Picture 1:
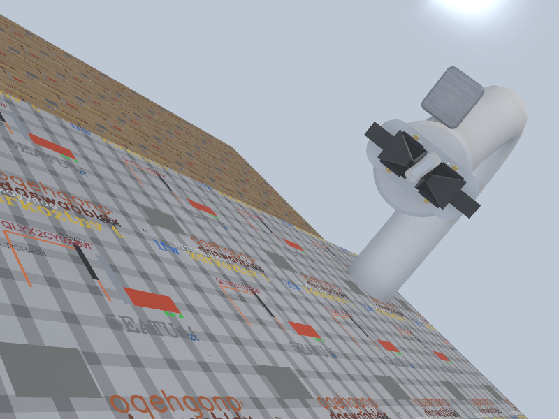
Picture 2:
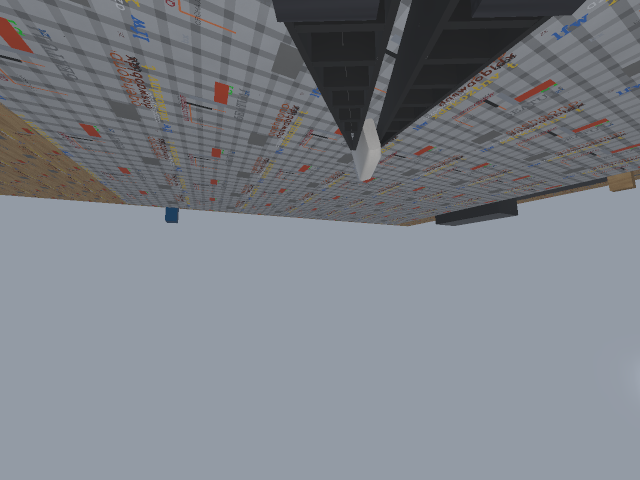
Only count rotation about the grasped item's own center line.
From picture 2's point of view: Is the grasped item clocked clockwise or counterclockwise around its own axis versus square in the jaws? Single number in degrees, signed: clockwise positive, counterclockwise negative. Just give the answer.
-14
